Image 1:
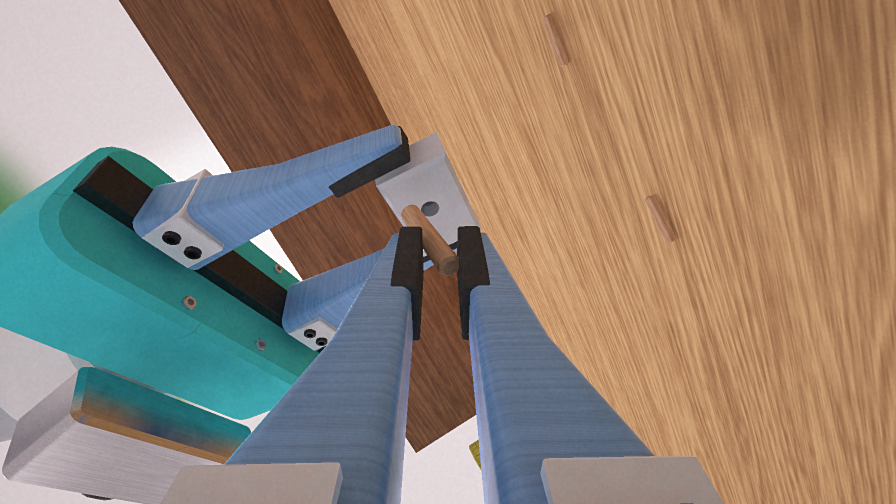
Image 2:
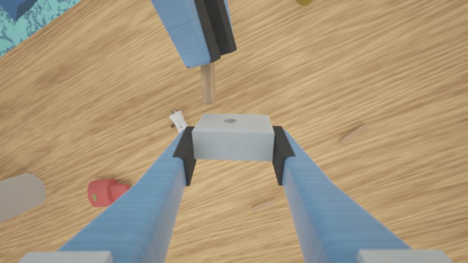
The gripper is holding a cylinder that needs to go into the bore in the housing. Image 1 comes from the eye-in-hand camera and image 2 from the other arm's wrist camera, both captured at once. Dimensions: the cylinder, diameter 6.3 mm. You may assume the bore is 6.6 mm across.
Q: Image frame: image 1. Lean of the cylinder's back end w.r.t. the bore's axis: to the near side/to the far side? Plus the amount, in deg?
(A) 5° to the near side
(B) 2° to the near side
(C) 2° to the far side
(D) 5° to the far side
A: A

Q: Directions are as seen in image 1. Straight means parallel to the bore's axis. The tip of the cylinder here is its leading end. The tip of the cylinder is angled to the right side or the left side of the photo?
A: It is angled to the left side.

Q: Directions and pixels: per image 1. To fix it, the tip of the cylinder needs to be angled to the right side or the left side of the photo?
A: It needs to be angled to the right side.

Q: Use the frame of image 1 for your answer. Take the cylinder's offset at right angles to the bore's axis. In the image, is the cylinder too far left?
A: Yes

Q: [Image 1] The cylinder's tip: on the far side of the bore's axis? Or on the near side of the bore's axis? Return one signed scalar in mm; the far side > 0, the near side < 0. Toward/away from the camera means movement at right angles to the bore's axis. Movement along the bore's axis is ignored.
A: -8.3

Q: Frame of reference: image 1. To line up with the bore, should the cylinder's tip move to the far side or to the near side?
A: Far side
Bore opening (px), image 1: (430, 209)
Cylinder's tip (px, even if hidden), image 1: (409, 212)
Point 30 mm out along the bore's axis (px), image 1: (449, 268)
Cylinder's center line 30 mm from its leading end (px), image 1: (448, 264)
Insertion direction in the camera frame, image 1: [-0.22, -0.66, 0.72]
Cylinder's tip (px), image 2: (208, 104)
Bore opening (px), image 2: (230, 120)
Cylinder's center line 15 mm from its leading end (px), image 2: (207, 71)
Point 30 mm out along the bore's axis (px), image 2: (229, 57)
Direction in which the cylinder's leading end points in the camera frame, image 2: [0.02, 0.99, 0.15]
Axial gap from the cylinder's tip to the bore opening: 9.5 mm
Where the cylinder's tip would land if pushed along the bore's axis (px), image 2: (209, 123)
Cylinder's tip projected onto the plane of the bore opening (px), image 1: (405, 195)
